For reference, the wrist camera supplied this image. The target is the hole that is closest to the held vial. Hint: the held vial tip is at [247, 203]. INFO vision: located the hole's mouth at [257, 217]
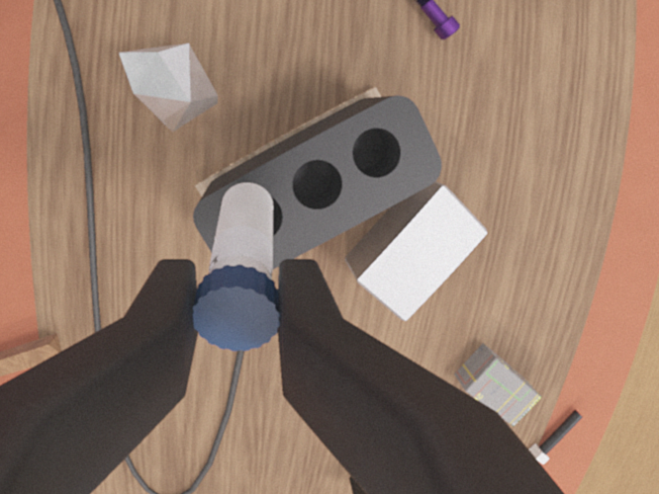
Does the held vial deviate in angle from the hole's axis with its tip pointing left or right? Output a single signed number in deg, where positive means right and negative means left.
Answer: 2
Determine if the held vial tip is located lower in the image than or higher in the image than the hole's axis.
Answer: Higher
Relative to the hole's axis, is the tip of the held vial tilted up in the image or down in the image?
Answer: Up
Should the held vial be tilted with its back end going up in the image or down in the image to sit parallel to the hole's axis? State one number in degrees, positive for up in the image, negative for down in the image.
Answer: 17
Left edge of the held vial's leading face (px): [225, 203]
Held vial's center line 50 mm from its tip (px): [237, 304]
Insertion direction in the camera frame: [0.00, -0.30, 0.95]
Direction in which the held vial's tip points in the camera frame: [0.04, -0.57, 0.82]
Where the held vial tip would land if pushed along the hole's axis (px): [248, 196]
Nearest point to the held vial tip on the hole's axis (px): [257, 226]
